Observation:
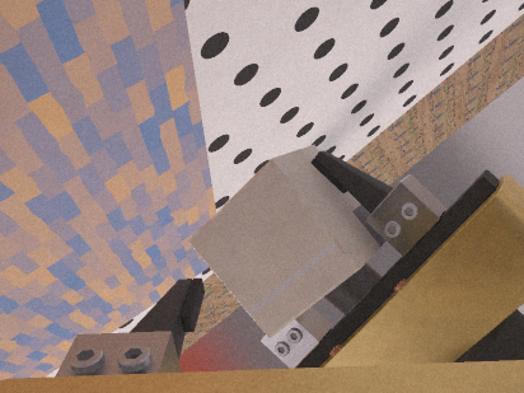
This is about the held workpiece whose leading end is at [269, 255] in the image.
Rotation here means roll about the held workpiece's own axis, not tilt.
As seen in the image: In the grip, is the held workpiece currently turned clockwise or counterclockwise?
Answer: Clockwise
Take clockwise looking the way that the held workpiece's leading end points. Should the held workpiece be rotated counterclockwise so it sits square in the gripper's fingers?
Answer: No
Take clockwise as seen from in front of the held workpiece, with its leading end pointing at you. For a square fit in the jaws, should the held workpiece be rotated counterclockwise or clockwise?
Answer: Counterclockwise
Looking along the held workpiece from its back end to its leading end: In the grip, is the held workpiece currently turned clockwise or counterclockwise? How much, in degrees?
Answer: Counterclockwise, 9°
